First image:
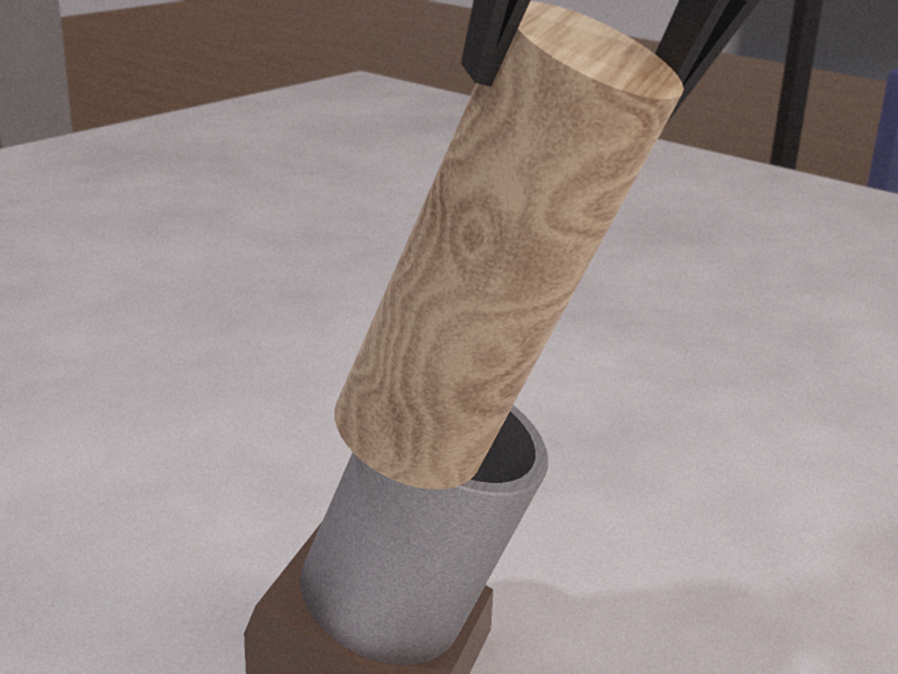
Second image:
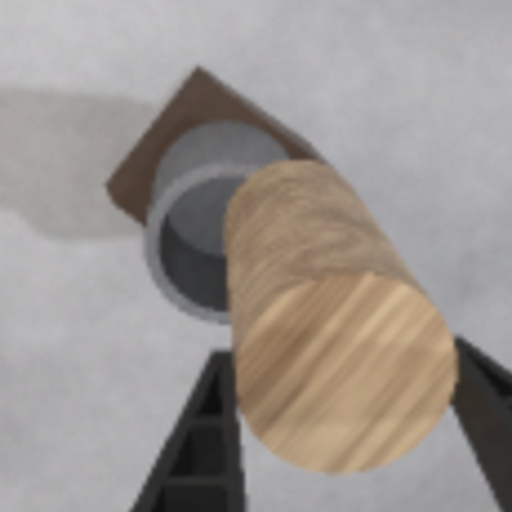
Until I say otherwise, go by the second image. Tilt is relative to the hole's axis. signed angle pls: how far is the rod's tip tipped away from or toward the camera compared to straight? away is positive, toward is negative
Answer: +2°

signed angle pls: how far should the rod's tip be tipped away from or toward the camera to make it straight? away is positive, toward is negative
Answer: -2°

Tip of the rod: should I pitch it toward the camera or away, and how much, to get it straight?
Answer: Toward, 2°

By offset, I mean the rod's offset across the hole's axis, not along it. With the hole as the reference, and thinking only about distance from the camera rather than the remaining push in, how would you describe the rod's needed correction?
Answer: Further from the camera

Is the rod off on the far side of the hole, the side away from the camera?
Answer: No

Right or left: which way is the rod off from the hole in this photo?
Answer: It's off to the right.

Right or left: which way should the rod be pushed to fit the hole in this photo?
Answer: It should be pushed to the left.

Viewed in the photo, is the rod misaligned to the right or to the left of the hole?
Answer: Right
